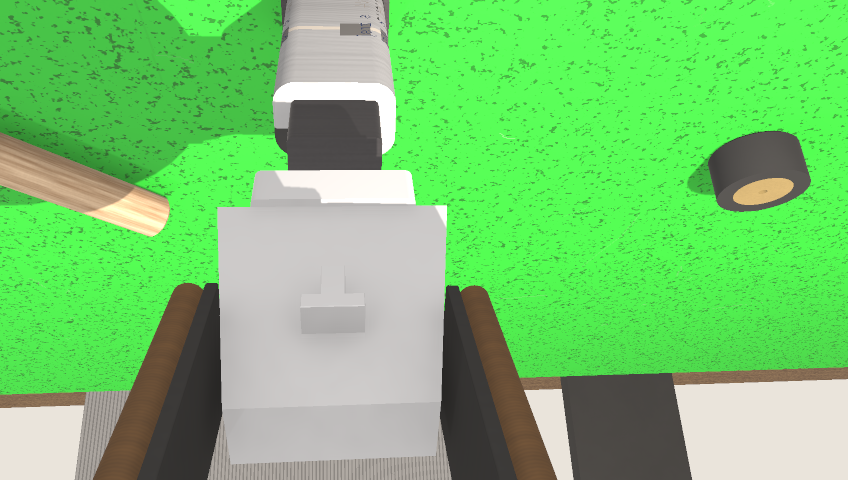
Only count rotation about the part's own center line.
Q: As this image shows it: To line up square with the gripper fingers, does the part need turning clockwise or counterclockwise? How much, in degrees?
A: 2° clockwise

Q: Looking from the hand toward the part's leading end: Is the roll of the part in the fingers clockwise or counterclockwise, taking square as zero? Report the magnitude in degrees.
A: 2° counterclockwise
